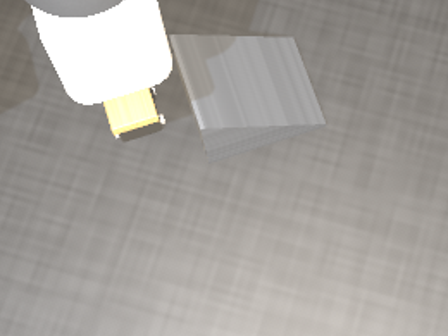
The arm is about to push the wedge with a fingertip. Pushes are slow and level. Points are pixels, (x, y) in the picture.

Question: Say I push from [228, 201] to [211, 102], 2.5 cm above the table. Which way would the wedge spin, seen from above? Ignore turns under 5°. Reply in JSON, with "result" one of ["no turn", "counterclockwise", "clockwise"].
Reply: {"result": "clockwise"}
